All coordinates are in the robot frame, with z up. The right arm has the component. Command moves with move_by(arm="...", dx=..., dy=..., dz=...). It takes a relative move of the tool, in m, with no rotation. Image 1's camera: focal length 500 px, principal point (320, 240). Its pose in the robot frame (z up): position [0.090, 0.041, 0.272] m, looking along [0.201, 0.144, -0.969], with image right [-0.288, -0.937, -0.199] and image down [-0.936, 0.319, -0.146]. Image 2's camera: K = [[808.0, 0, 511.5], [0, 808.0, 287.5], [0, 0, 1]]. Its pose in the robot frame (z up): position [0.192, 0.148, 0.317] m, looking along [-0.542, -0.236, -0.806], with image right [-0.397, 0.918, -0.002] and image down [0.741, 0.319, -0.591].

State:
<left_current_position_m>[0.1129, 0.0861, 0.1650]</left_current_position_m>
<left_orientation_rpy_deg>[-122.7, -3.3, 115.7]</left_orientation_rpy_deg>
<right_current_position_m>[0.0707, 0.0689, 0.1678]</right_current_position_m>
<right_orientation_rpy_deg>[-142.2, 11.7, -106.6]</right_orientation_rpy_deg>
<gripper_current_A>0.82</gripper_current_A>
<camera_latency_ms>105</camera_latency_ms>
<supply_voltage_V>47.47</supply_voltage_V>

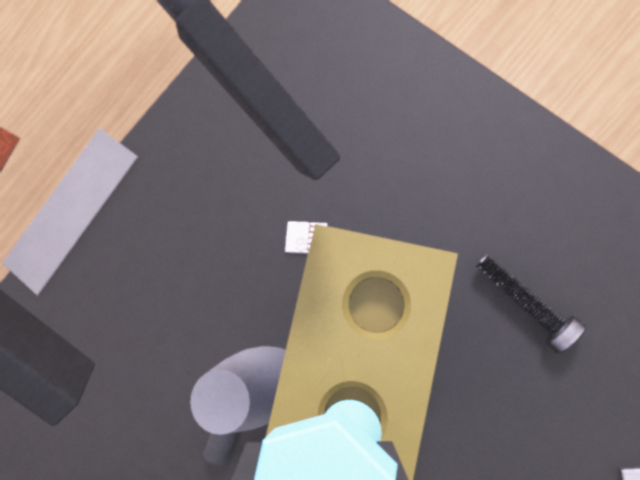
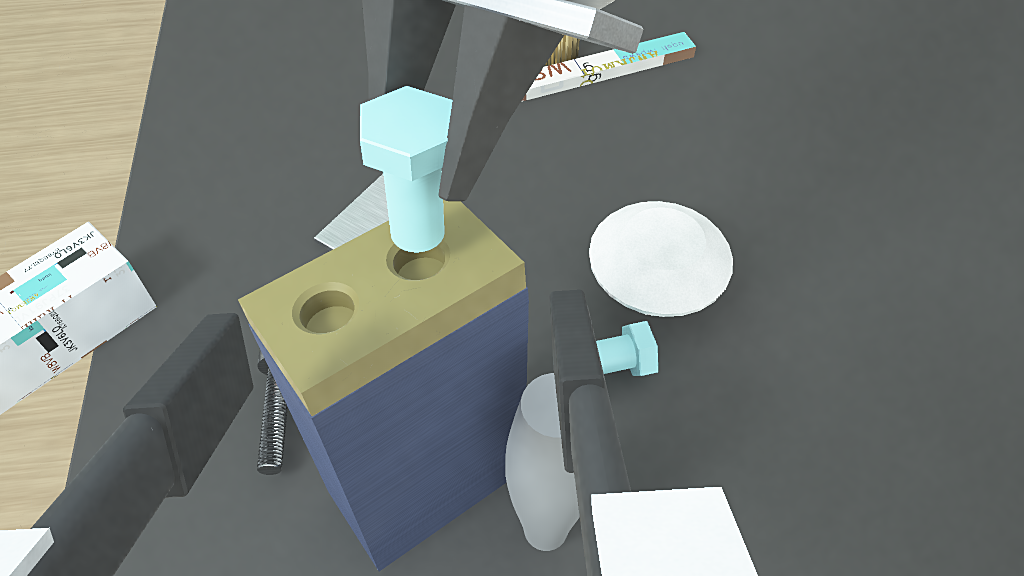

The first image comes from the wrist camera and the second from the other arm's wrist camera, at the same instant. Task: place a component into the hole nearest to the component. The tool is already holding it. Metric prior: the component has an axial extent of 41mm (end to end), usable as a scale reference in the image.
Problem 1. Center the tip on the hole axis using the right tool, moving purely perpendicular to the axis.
move_by(arm="right", dx=0.0015, dy=-0.0004, dz=0.0000)
